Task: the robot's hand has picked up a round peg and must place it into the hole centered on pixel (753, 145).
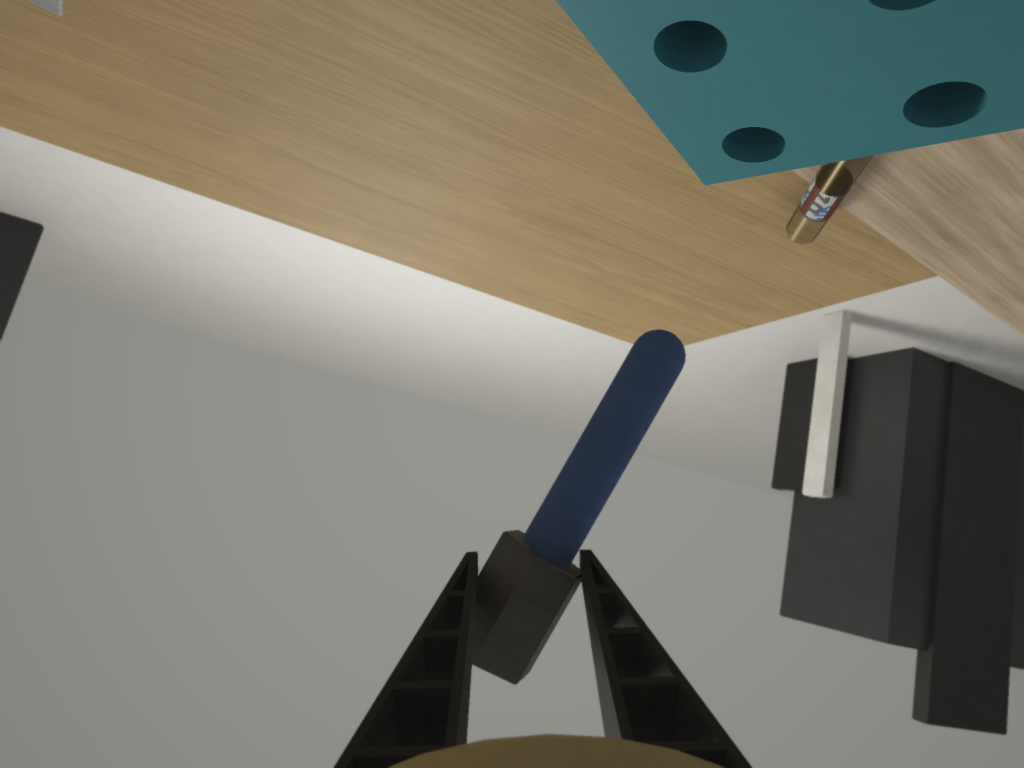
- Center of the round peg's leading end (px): x=671, y=333
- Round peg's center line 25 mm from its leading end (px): x=622, y=418
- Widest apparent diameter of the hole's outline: 64 px
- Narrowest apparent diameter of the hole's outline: 36 px
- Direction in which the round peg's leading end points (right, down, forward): [0.50, -0.87, 0.02]
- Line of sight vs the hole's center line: 56 degrees
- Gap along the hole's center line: 44 mm
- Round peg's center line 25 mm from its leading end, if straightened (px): x=655, y=428
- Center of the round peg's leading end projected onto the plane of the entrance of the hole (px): x=696, y=180
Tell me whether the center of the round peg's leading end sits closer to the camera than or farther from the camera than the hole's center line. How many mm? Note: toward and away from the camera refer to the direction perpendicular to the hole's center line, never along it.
17 mm farther
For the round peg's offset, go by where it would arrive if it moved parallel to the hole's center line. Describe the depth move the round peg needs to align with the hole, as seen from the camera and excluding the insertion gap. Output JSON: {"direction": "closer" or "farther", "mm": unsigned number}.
{"direction": "closer", "mm": 17}
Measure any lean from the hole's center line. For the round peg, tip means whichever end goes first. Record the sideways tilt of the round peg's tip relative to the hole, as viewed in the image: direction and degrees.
Right, 20°
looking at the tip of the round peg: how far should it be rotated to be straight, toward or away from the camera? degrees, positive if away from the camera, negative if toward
+6°
